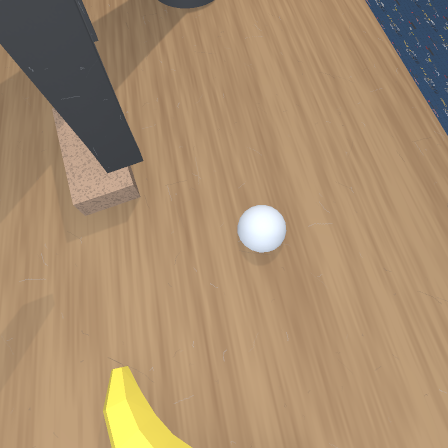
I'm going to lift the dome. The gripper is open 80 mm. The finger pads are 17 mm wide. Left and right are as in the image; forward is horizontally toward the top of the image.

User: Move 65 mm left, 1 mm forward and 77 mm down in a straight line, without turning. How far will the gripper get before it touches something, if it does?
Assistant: All the way
